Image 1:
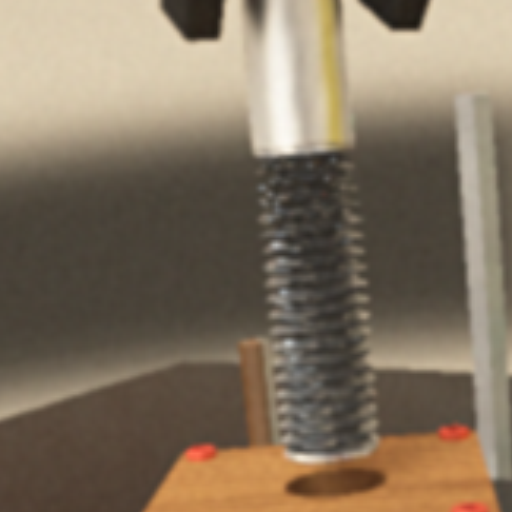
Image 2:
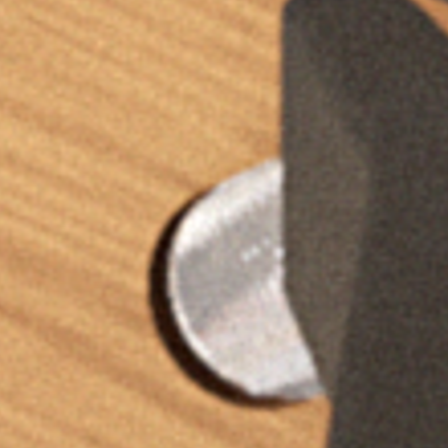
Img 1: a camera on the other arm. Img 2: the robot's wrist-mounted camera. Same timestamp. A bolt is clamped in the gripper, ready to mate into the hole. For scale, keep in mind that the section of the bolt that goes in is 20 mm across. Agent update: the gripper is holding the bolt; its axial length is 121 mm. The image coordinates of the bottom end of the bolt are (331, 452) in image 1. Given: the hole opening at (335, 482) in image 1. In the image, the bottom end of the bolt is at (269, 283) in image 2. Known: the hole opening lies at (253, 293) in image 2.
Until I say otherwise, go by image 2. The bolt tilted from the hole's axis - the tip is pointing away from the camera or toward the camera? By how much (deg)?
0 degrees
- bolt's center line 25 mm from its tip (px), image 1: (320, 330)
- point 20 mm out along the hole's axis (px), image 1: (326, 386)
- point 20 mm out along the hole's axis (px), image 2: (312, 279)
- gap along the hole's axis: 0.63 cm
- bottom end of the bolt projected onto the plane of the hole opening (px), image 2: (252, 288)
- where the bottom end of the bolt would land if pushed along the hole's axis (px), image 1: (334, 481)
